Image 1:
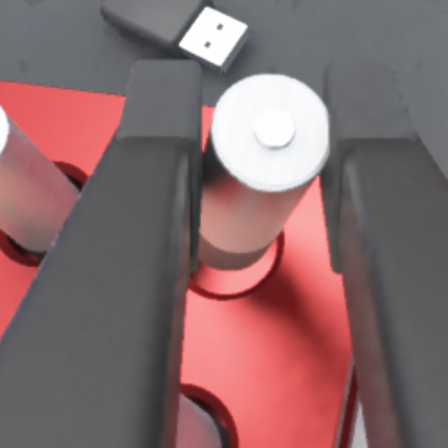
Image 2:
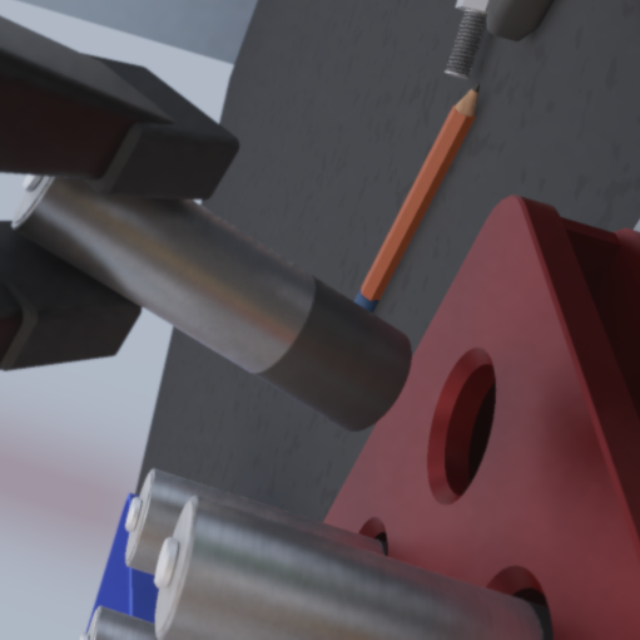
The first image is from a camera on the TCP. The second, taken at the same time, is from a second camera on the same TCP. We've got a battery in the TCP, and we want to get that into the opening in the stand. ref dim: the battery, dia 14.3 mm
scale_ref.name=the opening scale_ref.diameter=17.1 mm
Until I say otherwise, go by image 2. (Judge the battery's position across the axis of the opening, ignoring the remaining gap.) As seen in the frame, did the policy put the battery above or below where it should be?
Above

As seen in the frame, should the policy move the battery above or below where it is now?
Below

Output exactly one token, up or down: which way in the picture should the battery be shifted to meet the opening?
down

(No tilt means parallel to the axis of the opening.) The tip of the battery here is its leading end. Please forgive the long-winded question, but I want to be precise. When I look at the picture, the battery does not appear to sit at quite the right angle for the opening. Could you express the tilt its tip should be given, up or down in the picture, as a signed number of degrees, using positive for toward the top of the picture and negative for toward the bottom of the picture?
+13°

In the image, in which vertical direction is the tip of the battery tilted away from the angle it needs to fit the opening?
Down

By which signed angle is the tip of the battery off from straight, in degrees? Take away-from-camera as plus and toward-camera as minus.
+14°

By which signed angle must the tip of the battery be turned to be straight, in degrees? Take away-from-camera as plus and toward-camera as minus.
-14°

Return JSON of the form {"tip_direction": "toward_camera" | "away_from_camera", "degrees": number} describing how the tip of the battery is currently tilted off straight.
{"tip_direction": "away_from_camera", "degrees": 14}

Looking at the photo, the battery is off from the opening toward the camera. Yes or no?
Yes

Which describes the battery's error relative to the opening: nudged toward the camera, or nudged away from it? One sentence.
It's nudged toward the camera.

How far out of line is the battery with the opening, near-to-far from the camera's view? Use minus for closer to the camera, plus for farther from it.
-3.2 mm
